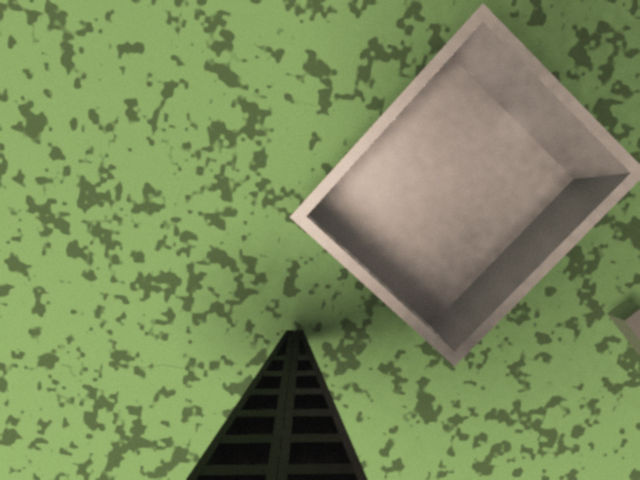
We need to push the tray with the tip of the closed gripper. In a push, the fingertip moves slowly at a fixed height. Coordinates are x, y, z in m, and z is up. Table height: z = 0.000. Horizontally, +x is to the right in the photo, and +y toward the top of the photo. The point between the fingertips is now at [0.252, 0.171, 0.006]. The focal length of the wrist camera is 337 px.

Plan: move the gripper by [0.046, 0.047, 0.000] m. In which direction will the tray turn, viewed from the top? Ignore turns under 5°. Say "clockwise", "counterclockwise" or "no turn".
no turn

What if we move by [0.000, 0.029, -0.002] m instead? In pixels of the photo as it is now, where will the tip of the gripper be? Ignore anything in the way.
[294, 273]
